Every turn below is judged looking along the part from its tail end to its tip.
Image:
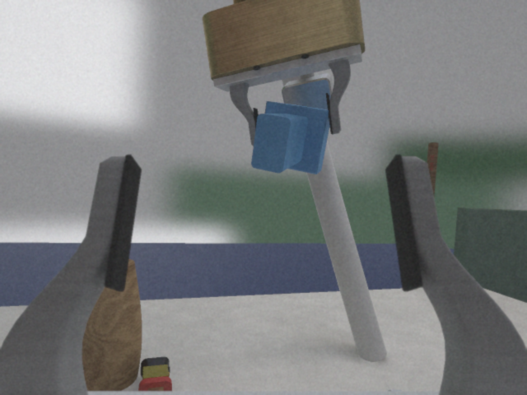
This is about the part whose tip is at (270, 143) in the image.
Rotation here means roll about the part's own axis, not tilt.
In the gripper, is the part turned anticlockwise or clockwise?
anticlockwise
